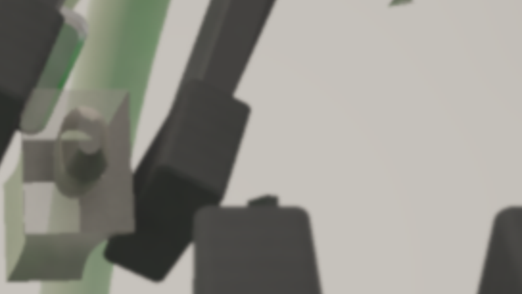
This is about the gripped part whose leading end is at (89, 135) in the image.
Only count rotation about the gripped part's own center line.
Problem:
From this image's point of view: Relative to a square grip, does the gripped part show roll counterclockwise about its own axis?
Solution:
yes
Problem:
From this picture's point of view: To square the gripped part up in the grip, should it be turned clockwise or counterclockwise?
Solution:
clockwise
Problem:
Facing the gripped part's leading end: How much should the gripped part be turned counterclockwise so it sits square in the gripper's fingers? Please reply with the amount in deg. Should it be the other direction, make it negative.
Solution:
-25.6
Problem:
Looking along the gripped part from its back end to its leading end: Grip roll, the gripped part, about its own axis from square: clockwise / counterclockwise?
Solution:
clockwise
